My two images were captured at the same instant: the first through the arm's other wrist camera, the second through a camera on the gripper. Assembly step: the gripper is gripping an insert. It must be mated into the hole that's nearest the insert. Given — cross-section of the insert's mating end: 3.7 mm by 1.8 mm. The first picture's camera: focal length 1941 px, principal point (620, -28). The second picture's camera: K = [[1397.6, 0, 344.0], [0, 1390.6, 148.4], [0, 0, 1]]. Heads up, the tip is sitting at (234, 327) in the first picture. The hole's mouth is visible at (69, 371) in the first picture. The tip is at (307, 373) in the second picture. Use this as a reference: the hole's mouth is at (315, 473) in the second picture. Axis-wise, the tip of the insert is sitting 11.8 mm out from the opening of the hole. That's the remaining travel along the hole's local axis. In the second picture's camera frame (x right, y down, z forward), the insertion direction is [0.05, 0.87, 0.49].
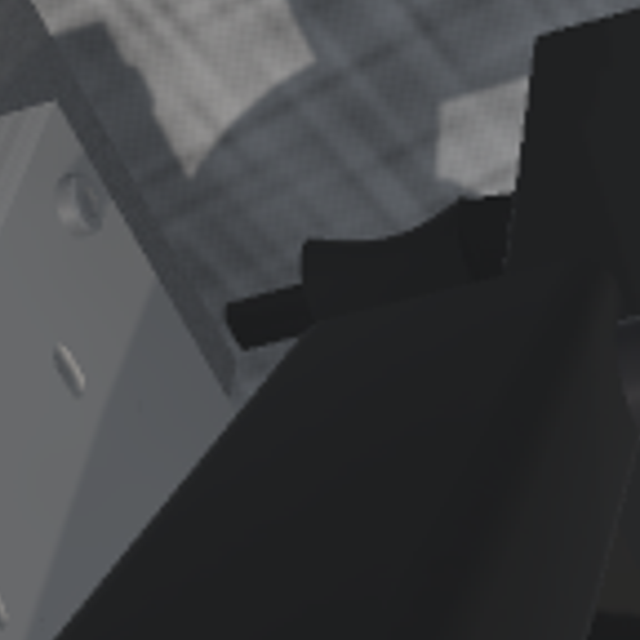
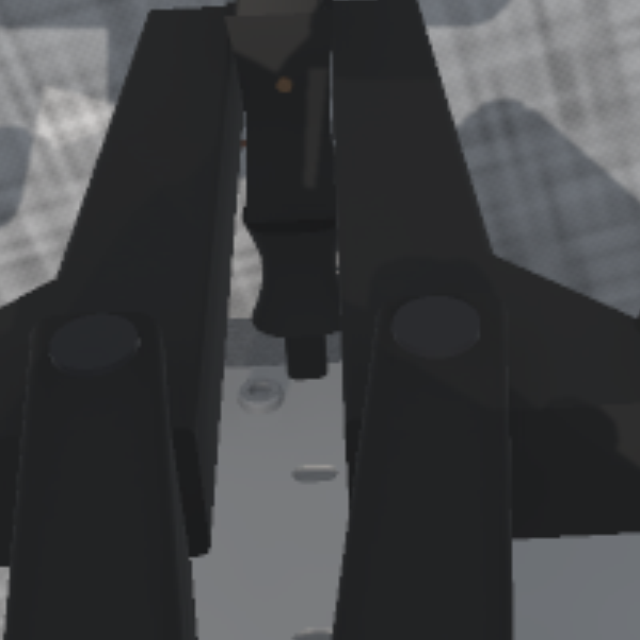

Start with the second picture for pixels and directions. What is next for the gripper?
It's lined up and straight, so push it straight in.
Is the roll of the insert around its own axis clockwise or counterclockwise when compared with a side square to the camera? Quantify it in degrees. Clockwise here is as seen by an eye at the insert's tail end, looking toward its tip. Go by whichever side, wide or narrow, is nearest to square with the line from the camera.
Unclear from this view: somewhere between 21° clockwise and 7° counterclockwise. A closer look or another angle would help.
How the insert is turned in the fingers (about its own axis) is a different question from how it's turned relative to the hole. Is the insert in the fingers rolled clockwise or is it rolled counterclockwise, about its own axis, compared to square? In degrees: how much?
0°
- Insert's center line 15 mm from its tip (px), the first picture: (450, 269)
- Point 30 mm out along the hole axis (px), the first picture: (496, 257)
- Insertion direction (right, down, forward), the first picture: [-0.95, 0.27, 0.15]
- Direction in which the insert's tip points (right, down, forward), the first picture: [-0.95, 0.27, 0.15]
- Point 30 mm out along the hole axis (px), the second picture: (293, 202)
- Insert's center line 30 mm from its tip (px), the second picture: (284, 75)
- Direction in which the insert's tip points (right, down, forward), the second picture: [0.05, 0.87, 0.49]
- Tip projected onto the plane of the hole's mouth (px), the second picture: (315, 472)
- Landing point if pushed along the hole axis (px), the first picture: (70, 371)
